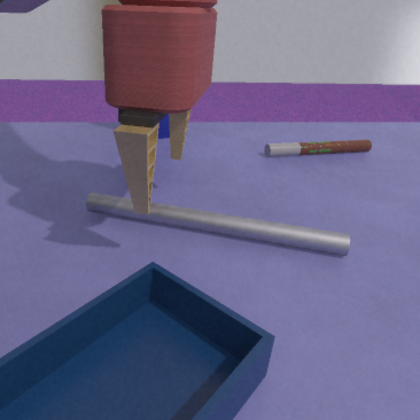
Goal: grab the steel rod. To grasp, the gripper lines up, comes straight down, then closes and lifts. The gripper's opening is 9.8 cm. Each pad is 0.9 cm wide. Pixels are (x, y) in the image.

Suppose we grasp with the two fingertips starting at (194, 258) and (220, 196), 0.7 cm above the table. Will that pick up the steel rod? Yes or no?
Yes
